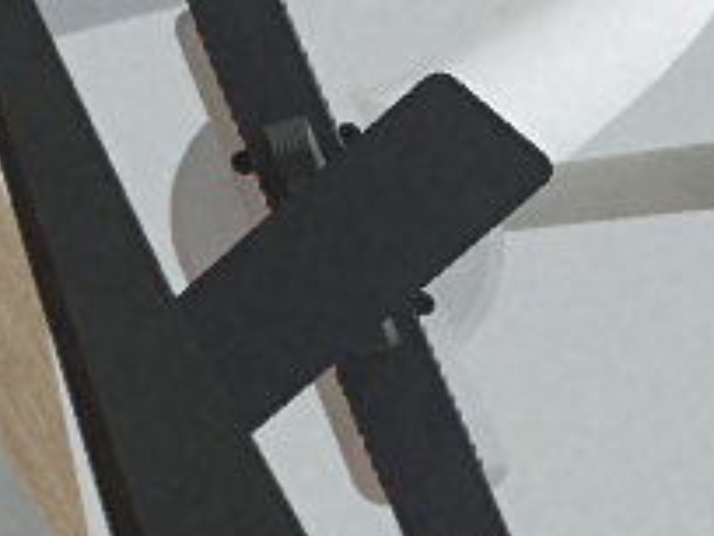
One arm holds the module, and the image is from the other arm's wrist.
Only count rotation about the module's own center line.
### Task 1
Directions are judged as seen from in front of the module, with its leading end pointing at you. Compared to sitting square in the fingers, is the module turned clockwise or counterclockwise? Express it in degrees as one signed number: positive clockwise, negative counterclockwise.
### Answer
-26
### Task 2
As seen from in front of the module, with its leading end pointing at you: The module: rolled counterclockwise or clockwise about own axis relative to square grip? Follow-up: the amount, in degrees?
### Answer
counterclockwise, 26°
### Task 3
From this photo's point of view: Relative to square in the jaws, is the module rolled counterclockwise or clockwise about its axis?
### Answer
counterclockwise
